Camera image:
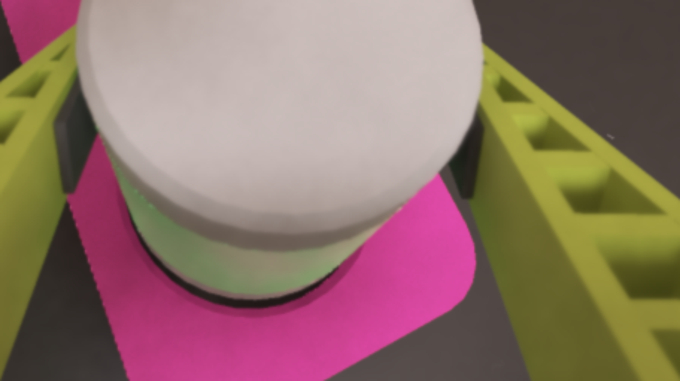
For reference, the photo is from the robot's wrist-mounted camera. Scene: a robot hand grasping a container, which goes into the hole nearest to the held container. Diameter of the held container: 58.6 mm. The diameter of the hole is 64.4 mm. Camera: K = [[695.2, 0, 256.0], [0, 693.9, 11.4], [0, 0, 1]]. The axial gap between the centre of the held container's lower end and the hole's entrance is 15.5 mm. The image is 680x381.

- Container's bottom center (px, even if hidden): (250, 167)
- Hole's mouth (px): (250, 173)
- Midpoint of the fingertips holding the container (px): (268, 51)
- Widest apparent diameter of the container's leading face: 231 px
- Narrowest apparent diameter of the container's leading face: 226 px
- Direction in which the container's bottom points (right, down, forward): [-0.07, 0.48, 0.88]
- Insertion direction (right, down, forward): [-0.22, 0.45, 0.87]
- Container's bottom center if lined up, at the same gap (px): (264, 157)
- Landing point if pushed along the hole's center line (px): (238, 182)

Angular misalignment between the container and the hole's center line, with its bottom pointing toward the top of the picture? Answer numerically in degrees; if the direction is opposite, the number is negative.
-1.1

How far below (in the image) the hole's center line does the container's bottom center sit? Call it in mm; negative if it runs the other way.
2.5

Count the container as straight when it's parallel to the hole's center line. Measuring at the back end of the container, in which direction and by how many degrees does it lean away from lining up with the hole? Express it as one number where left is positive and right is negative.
+8.4°

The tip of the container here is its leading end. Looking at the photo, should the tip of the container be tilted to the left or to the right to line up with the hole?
To the left.
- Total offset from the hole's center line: 4.1 mm
